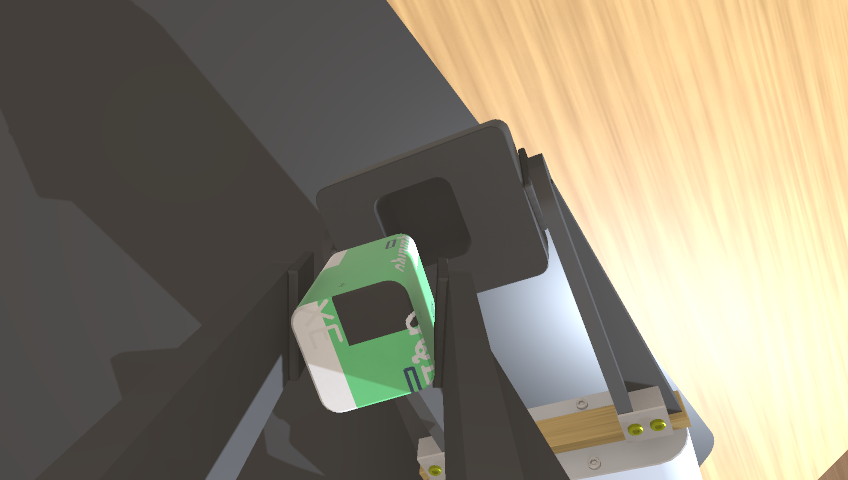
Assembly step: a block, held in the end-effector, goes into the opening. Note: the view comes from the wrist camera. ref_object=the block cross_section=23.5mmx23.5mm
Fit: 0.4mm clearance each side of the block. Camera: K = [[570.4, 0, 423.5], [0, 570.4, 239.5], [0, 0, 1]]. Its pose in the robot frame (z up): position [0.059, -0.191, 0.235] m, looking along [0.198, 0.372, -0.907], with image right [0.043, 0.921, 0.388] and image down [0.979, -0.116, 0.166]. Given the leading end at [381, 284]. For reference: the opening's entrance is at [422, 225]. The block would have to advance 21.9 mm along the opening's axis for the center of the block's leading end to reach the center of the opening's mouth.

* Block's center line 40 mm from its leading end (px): [363, 348]
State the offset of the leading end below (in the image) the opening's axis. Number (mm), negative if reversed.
10.1
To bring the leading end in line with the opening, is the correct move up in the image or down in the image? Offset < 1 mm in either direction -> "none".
Up
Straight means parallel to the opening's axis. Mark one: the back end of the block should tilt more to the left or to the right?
left
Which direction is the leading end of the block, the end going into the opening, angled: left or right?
left
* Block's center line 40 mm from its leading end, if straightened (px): [330, 360]
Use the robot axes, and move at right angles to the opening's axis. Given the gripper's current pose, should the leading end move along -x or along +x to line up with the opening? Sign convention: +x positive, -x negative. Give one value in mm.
-9.6
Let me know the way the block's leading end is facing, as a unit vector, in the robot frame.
[-0.03, 0.41, -0.91]
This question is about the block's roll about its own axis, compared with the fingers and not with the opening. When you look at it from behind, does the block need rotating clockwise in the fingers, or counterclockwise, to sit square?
clockwise
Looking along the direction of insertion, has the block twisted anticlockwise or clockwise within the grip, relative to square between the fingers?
anticlockwise
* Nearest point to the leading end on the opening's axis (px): [406, 249]
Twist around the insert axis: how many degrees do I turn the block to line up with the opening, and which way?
3°, counterclockwise
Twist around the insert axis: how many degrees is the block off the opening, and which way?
3°, clockwise
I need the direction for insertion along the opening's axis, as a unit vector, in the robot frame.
[-0.10, 0.55, -0.83]
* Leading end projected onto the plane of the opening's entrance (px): [400, 257]
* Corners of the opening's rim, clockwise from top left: [369, 200], [446, 173], [475, 251], [400, 274]
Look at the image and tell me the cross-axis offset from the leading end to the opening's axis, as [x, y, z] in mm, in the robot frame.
[-9.6, 5.5, 4.8]
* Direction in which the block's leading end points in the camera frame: [0.02, -0.23, 0.97]
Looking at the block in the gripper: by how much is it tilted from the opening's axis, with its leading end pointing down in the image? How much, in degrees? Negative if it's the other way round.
4
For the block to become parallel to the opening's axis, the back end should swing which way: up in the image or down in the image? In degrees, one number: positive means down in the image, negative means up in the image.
4
